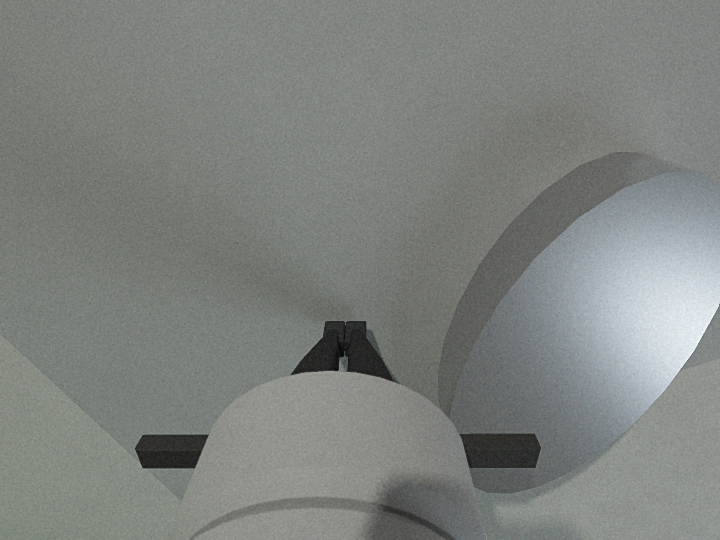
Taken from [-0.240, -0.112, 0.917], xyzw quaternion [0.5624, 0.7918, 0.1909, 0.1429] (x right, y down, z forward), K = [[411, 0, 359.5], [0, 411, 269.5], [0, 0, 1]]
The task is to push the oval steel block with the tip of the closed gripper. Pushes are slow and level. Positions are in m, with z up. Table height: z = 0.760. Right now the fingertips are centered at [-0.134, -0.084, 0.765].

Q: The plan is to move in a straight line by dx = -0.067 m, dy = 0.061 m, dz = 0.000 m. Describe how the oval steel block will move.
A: It slides, and turns clockwise by about 20° (seen from above).

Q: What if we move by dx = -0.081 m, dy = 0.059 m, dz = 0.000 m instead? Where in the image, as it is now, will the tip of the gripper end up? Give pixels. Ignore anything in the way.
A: [557, 207]
